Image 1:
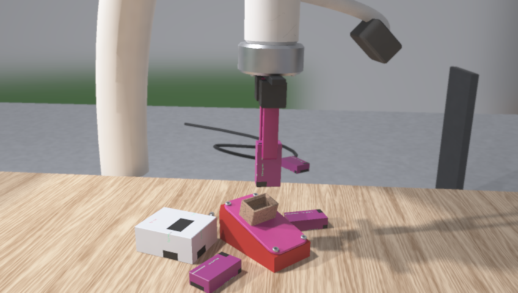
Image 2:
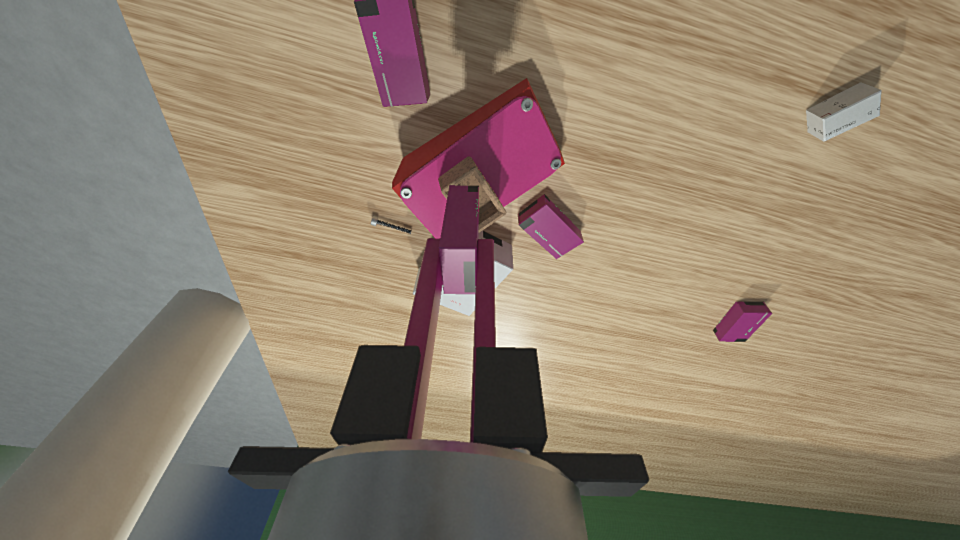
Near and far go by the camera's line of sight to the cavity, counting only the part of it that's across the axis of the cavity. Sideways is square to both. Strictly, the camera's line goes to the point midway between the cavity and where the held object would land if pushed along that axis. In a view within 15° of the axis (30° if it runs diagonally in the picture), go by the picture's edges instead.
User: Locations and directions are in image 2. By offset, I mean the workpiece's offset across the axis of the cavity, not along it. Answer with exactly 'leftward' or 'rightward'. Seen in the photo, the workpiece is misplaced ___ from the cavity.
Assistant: leftward
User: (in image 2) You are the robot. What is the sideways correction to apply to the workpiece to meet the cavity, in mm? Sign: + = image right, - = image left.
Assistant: +6.2 mm
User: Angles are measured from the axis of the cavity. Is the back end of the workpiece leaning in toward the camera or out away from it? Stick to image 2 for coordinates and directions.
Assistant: away
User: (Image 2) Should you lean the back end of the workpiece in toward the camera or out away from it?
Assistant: toward
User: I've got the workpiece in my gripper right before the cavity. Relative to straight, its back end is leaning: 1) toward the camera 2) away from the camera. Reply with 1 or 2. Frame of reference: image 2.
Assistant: 2
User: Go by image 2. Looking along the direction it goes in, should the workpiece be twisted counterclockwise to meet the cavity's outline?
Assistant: Yes.
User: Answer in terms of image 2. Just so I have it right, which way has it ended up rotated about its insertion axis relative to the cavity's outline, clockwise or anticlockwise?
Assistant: Clockwise
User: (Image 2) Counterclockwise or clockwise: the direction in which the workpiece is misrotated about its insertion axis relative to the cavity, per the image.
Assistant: clockwise
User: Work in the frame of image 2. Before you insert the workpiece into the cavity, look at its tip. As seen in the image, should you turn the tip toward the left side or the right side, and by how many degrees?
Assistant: The left side, 14.2 degrees
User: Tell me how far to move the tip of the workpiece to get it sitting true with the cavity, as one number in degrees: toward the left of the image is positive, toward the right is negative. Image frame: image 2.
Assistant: 14.2°
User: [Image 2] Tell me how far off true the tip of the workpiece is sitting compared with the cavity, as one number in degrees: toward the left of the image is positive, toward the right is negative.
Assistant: -14.2°
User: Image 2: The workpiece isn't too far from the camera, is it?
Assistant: No, it isn't.
